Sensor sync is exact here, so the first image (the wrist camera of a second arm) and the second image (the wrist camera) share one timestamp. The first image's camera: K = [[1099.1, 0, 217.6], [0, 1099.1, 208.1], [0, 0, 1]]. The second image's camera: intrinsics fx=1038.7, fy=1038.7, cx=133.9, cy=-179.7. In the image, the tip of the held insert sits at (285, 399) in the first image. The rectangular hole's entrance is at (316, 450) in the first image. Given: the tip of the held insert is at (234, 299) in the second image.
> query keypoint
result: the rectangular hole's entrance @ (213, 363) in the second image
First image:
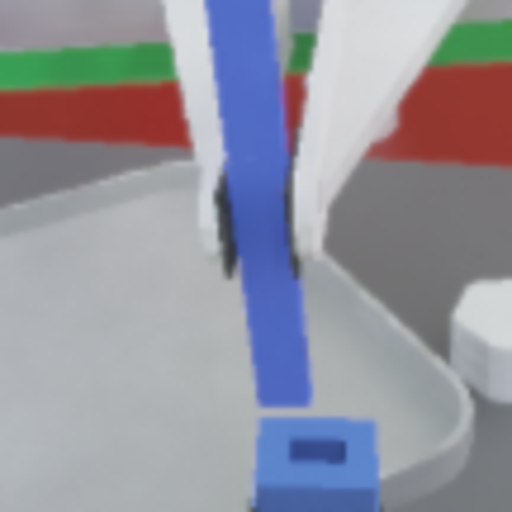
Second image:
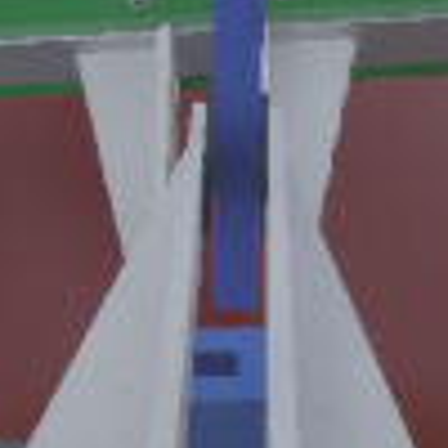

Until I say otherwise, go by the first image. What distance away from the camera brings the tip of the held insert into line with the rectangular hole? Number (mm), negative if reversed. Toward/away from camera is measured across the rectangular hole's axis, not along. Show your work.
The first image: tip at (285, 399), rectangular hole at (316, 450)
The second image: tip at (234, 299), rectangular hole at (213, 363)
Let g be the gap along the axis, d the offset away from the first image's camera, and s the offset to the right in the first image
s ≈ -4.4 mm
In the first image it looks 6.7 mm out along the axis: 0.72 g + 0.69 d + 0.01 s = 6.7
In the second image it looks 8.7 mm out along the axis: 0.68 g - 0.73 d + 0.05 s = 8.7
Solving: g = 11.1 mm, d = -1.8 mm
So: 1.8
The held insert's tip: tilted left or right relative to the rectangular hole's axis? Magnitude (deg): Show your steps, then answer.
Tip at (285, 399)
50 mm back along its center line: (244, 54)
If it were straight, that would be at (284, 58)
The difference has a component of 40.4 px left
At about 8.84 px/mm, that's 40.4 / 8.84 = 4.6 mm
Its rear end leans asin(4.6 / 50) = 5° that way, so its tip points right
So: 5° right
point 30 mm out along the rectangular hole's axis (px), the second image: (196, 213)
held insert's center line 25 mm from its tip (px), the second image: (236, 173)
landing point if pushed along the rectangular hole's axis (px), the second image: (240, 352)
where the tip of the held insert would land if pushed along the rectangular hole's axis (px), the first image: (285, 459)
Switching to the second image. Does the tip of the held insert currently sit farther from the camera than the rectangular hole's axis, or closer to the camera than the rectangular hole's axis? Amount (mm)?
1.7 mm farther
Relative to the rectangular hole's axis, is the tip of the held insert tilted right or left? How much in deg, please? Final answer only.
5° left
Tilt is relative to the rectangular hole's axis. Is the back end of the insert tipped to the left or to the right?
right
